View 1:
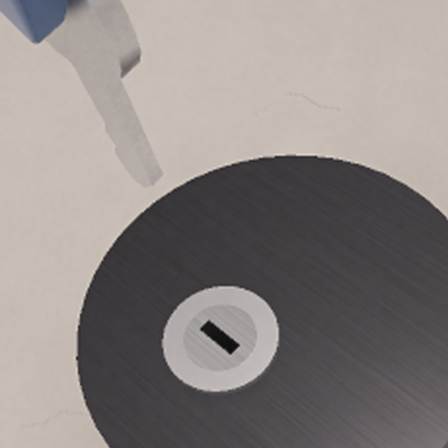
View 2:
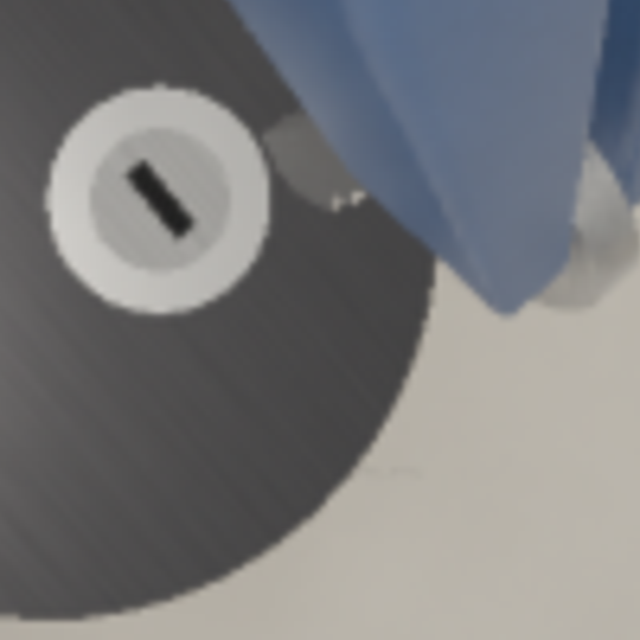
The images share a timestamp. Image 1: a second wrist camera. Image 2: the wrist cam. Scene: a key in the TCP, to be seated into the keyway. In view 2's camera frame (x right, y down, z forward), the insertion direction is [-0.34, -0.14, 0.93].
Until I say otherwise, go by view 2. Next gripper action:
It's lined up and straight, so push it straight in.
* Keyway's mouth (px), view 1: (219, 337)
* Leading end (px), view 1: (144, 178)
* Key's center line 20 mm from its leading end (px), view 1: (106, 97)
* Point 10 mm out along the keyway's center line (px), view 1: (208, 312)
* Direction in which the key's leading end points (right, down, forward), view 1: [0.34, 0.56, 0.76]
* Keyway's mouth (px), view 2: (160, 199)
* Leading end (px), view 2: (298, 170)
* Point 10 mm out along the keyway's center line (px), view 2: (181, 195)
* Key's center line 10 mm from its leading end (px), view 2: (333, 163)
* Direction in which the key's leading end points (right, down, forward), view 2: [-0.34, -0.14, 0.93]
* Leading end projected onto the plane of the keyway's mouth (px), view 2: (160, 199)
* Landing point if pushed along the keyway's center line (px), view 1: (219, 337)
